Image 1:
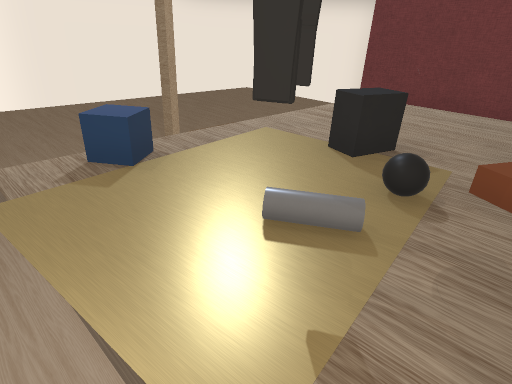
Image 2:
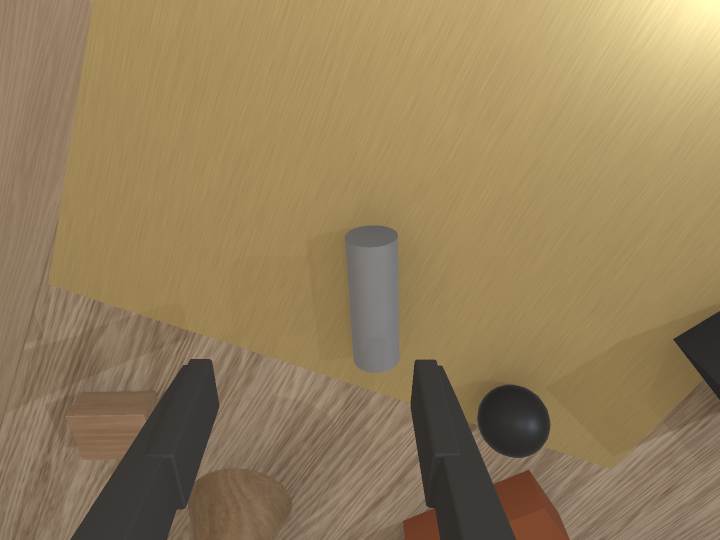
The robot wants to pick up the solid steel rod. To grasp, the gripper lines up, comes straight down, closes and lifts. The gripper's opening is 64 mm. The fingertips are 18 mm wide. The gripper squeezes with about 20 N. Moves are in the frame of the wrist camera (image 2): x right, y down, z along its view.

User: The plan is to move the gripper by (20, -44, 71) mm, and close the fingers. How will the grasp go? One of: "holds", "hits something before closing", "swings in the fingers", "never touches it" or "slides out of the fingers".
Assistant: slides out of the fingers
